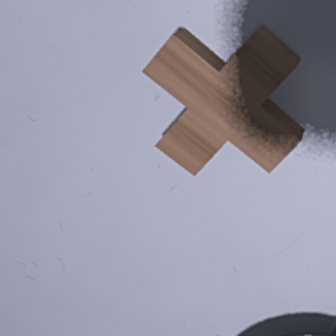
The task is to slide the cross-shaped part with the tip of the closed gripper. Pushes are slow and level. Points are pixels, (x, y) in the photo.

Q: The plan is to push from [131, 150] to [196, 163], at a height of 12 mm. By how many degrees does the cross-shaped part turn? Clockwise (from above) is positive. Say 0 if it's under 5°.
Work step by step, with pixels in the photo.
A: In the photo, it goes mostly right.
The center of mass is at [228, 102].
The push's line passes below the center of mass.
Pushing right, below the center of mass, turns it counterclockwise.
Answer: -16
